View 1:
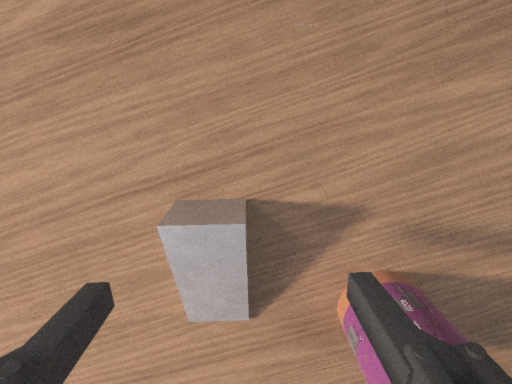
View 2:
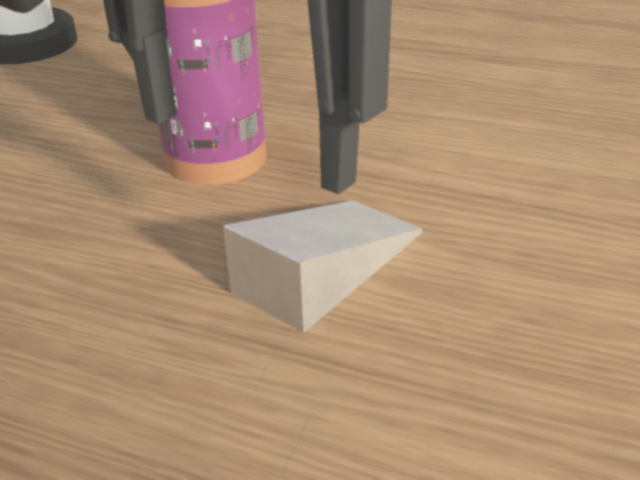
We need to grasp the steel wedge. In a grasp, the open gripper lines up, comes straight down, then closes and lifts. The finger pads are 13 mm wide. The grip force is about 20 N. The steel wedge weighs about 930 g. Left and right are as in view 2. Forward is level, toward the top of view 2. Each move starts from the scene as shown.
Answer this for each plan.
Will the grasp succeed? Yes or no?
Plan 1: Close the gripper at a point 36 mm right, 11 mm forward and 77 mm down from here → Yes
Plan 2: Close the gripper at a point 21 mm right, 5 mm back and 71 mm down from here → Yes
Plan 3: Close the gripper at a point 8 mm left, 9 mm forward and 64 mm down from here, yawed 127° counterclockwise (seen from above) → No
